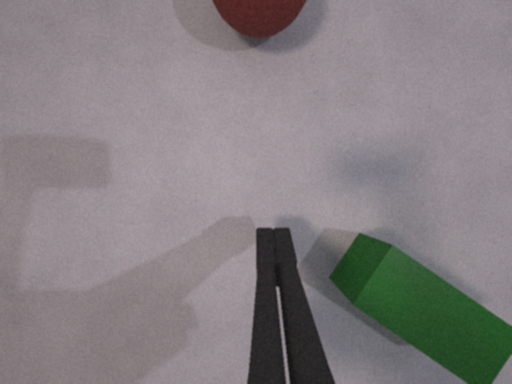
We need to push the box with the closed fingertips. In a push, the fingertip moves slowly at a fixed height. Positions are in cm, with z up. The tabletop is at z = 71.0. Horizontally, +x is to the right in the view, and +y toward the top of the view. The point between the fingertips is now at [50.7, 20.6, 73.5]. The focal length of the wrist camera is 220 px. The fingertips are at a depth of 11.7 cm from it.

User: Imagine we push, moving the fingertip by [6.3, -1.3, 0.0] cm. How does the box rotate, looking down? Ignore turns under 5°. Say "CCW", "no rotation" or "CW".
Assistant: CW

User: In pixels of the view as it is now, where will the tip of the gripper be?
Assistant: [389, 264]

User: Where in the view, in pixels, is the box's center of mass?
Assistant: [412, 302]

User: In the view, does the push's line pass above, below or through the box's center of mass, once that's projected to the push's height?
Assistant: Above it
